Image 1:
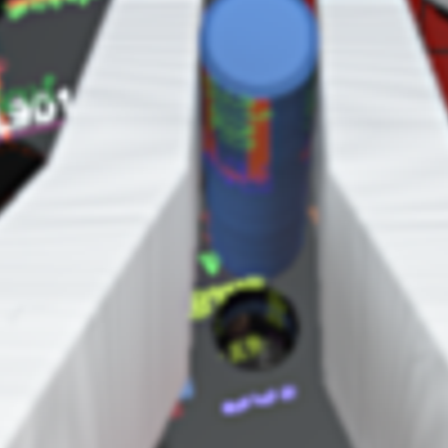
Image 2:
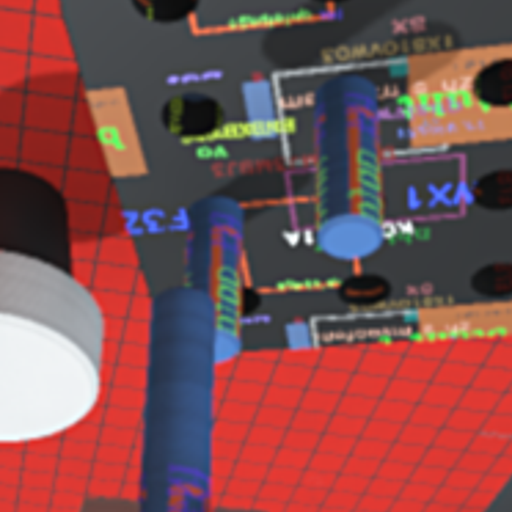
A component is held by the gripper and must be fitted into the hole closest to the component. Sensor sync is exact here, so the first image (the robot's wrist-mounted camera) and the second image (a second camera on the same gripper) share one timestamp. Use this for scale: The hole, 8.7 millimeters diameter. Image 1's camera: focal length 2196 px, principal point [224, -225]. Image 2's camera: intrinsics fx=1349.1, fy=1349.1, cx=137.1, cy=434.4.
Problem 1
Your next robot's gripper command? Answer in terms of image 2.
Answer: It's lined up and straight, so push it straight in.
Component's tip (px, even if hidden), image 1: [256, 235]
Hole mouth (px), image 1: [255, 327]
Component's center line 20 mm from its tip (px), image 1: [257, 162]
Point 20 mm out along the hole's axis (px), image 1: [256, 273]
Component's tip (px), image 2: [183, 303]
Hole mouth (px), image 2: [192, 116]
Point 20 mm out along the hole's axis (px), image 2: [187, 228]
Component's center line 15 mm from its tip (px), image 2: [178, 404]
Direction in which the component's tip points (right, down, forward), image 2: [0.06, -0.85, 0.52]
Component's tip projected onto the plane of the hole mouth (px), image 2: [192, 116]
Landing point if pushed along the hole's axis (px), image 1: [255, 326]
